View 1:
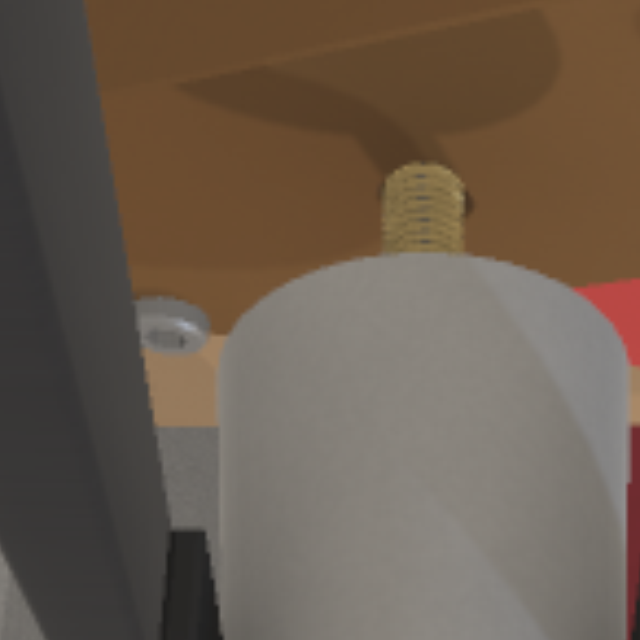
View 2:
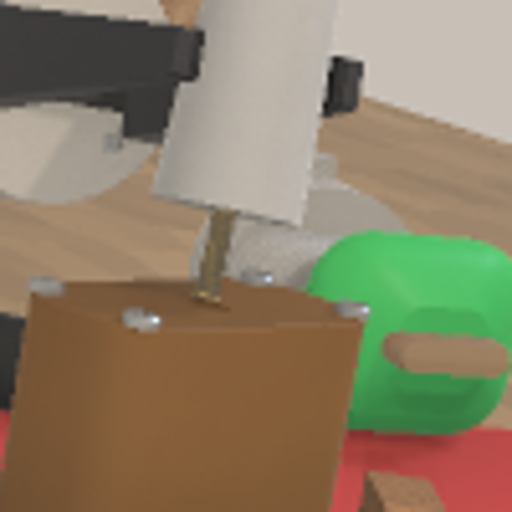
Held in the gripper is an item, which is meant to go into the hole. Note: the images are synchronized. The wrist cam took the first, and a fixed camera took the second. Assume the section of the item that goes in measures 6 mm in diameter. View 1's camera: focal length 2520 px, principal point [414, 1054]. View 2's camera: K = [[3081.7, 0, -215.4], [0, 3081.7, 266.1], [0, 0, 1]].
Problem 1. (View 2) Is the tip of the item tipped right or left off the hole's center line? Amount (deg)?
left, 3 degrees
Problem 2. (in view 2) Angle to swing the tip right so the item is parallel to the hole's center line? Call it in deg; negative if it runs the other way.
3
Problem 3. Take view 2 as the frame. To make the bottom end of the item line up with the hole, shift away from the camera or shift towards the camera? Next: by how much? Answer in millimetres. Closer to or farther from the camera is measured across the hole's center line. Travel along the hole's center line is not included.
towards, 3.0 mm
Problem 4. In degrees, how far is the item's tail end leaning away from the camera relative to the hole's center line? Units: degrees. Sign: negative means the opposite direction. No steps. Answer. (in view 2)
12
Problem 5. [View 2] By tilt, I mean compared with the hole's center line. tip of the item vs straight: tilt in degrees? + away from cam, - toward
-12°
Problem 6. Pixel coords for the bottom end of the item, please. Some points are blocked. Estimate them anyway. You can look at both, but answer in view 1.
[423, 187]
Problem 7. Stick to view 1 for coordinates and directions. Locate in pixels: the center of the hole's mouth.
[424, 200]
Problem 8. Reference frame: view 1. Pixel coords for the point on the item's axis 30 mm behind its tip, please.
[423, 538]
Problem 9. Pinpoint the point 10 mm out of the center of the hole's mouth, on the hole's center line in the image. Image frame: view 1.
[409, 323]
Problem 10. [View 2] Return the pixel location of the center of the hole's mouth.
[210, 305]
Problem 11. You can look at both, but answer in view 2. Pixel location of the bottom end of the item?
[205, 298]
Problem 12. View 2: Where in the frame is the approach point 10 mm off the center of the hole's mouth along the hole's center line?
[219, 254]
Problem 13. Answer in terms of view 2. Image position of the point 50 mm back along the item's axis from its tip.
[262, 45]
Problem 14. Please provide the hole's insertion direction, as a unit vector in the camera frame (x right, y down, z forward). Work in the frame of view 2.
[-0.14, 0.97, 0.20]
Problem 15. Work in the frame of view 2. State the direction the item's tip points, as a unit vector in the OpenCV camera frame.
[-0.22, 0.98, 0.00]
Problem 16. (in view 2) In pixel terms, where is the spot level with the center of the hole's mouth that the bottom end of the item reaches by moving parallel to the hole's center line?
[205, 301]
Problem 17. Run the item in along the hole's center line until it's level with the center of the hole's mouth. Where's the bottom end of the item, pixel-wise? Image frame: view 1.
[424, 178]
